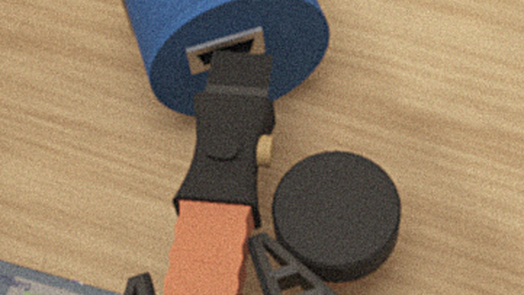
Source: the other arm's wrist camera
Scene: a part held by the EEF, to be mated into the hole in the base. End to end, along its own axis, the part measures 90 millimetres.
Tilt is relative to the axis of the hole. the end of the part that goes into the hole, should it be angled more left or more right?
left
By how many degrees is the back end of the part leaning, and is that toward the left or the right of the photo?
25°, toward the left.
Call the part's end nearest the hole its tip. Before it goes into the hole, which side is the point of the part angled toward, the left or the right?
It's angled toward the right.
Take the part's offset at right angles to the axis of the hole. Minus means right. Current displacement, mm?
-5 mm
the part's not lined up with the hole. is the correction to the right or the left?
to the left
